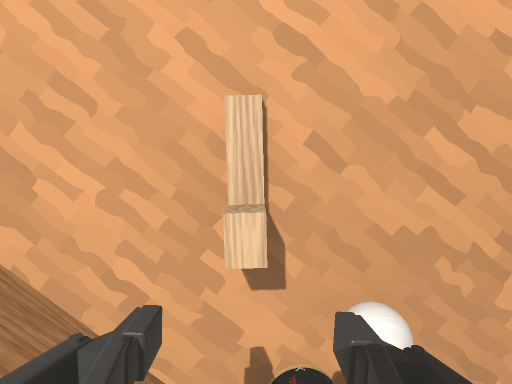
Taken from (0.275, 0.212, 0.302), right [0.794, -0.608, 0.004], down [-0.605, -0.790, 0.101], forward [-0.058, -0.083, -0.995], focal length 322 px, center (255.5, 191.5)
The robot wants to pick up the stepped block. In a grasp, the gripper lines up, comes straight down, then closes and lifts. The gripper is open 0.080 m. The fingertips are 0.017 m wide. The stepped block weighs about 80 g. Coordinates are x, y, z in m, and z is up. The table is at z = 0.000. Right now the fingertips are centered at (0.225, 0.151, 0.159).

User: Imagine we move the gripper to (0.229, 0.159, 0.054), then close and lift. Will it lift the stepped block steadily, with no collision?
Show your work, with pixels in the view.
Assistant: Open fingertips: (198, 247) and (299, 251)
Their height above the table: 0.054 m
Way in: clear.
The fingers overlap it by 0.006 m from their tips.
Width at the pads: 0.033 m
Once gripped, the pads press on it head-on.
Weight: about 80 g
Center of mass: (245, 202), 0.033 m horizontally from the middle of where it's gripped
The pads can hold that.
Answer: Yes

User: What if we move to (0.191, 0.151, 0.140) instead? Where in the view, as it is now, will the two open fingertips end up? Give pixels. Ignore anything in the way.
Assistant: (123, 343) and (273, 349)

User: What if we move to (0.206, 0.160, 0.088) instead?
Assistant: (161, 278) and (277, 282)
